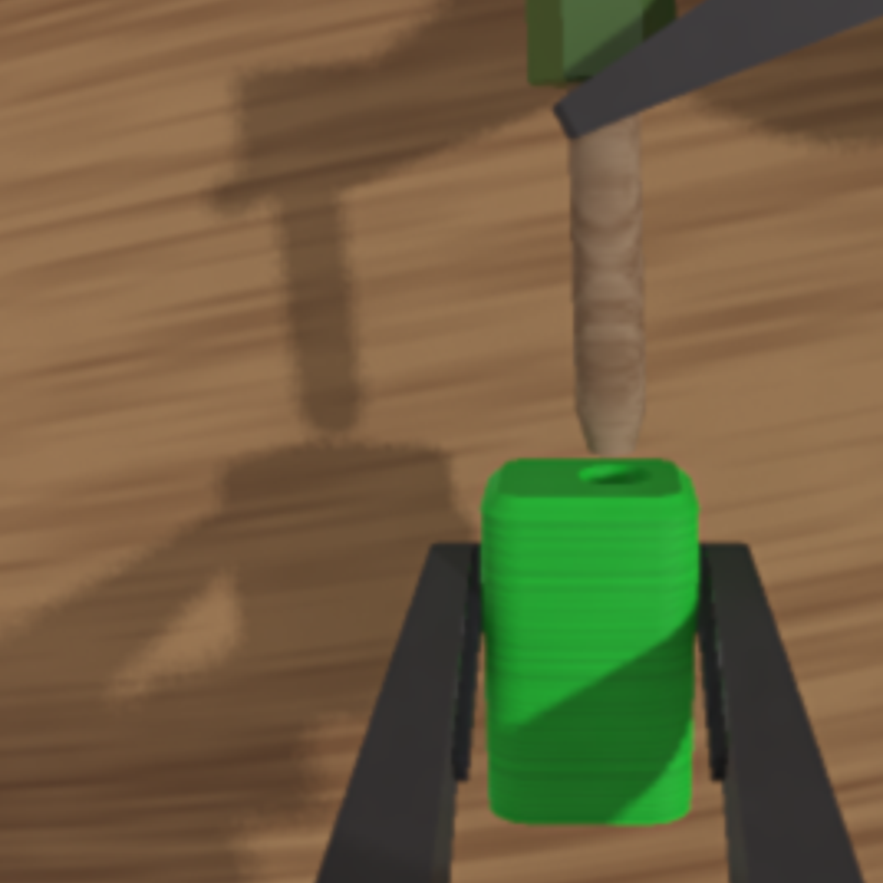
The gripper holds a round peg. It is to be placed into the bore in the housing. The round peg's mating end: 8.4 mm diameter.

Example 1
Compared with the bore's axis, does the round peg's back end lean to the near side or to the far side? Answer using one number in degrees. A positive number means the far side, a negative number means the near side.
2
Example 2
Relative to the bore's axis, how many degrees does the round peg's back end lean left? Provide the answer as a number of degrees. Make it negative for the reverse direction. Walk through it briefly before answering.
Tip at (611, 450)
50 mm back along its center line: (601, 23)
If it were straight, that would be at (612, 22)
The difference has a component of 10.9 px left
At about 8.7 px/mm, that's 10.9 / 8.7 = 1.3 mm
Its back end leans asin(1.3 / 50) = 1° that way, so its tip points right
=> 1
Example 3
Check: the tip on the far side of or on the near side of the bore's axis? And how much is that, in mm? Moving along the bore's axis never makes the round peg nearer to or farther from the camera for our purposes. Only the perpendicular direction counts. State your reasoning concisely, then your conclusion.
Tip at (611, 450), bore at (615, 474)
Gap along the axis ≈ 3.7 mm
Pushed straight in, it lands at (611, 480)
Its miss has a component of 6.0 px to the near side
Scale that way ≈ 2.25 px/mm
Offset = 6.0 / 2.25 = 2.7 mm
=> near side, 2.7 mm
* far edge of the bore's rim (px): (615, 464)
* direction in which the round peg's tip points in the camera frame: [0.02, 0.99, 0.10]
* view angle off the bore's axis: 74°
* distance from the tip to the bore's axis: 2.7 mm
